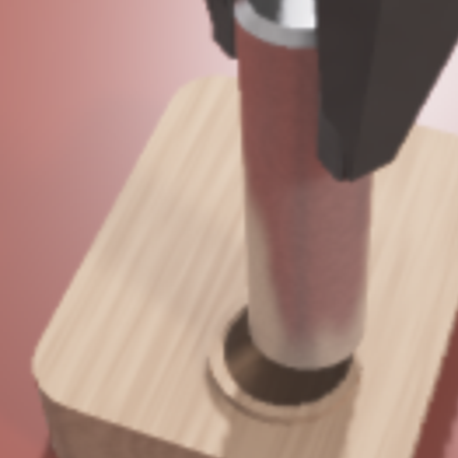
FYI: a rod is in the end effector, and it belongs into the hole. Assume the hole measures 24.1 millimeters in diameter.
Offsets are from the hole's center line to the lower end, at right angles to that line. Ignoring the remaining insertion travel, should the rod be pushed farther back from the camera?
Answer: No.
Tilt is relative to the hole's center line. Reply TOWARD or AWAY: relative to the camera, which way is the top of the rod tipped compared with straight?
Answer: AWAY
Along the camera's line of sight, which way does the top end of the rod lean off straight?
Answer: Away from the camera
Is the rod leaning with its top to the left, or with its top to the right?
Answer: Top to the left
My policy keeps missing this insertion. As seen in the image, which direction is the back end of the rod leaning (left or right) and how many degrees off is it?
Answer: Left, 3 degrees
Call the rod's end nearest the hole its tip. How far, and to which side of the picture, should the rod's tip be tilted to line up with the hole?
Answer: 3° to the left
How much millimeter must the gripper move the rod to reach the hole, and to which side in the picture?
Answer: 3.6 mm to the left
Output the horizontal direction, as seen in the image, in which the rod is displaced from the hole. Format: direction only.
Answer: right
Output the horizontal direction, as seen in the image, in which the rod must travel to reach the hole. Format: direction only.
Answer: left
